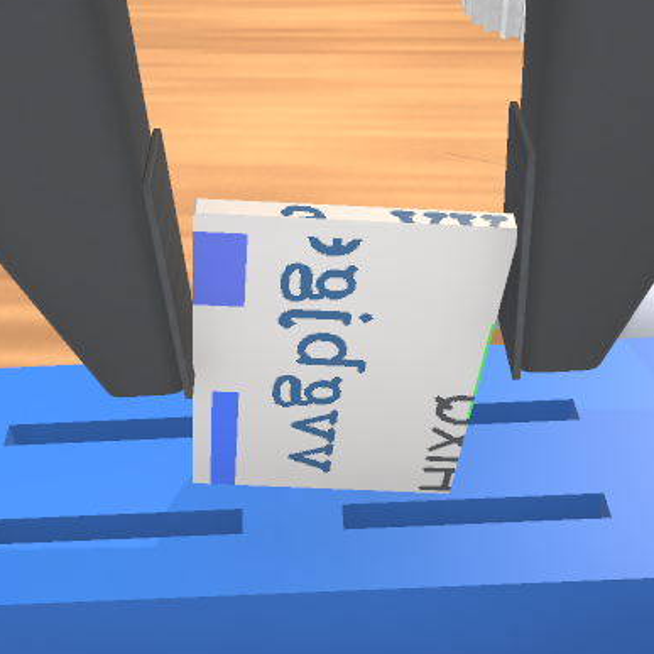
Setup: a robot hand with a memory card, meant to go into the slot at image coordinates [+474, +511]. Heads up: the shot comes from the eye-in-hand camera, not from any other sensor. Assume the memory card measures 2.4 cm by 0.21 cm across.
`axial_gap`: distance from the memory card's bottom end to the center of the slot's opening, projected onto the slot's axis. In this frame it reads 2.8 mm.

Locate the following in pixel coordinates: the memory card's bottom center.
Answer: (320, 480)
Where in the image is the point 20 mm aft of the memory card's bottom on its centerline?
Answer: (341, 329)
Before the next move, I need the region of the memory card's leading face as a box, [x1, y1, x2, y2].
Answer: [192, 466, 448, 494]
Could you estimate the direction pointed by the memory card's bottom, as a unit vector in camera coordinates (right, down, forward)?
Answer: [-0.05, 0.74, 0.67]
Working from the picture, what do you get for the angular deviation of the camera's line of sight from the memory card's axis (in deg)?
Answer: 38
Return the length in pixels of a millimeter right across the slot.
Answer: 10.8
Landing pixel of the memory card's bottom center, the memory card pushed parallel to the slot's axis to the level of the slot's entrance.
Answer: (321, 499)
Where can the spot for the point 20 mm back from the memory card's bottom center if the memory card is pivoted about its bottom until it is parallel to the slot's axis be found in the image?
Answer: (314, 321)
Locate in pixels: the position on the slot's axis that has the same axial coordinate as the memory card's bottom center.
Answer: (476, 491)
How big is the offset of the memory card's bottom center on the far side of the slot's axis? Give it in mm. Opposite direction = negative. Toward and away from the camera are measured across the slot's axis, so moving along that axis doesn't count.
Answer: 0.3
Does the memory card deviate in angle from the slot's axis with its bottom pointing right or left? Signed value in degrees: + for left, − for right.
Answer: 6
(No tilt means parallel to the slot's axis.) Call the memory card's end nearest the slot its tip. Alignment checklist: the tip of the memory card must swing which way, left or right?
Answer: right
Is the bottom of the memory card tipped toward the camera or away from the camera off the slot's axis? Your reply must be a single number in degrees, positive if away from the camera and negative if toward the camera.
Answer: 2
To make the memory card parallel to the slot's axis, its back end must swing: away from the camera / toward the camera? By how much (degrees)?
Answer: 2° away
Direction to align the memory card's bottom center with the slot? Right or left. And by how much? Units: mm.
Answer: 14.5 mm right
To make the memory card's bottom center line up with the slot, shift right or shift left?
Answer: right
